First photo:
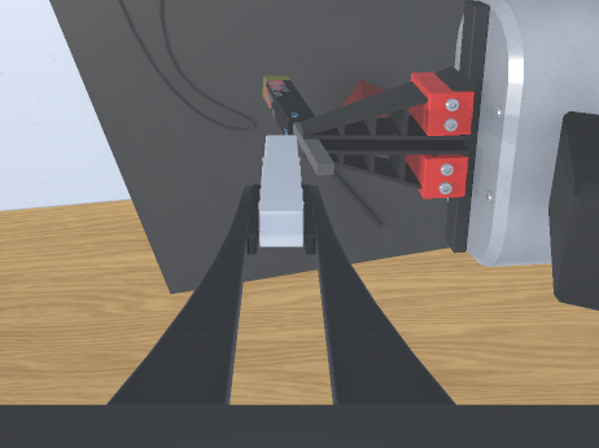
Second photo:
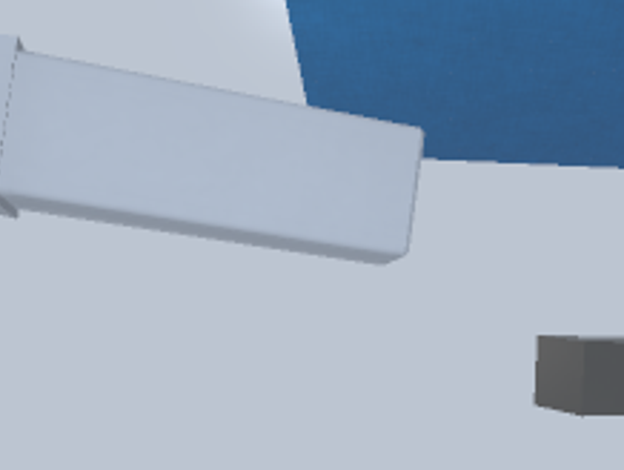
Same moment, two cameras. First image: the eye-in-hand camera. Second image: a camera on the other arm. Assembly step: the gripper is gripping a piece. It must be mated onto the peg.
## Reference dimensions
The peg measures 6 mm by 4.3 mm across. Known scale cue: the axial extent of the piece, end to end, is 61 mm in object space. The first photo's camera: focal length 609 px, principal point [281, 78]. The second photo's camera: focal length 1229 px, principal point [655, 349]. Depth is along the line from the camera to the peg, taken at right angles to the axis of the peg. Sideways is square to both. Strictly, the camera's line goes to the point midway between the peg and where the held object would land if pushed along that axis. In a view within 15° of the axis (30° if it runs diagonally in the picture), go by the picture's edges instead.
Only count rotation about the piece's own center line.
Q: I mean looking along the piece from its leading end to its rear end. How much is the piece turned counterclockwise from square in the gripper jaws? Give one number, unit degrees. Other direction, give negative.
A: 0
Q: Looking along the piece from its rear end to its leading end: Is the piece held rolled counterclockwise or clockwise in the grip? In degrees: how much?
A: 0 deg
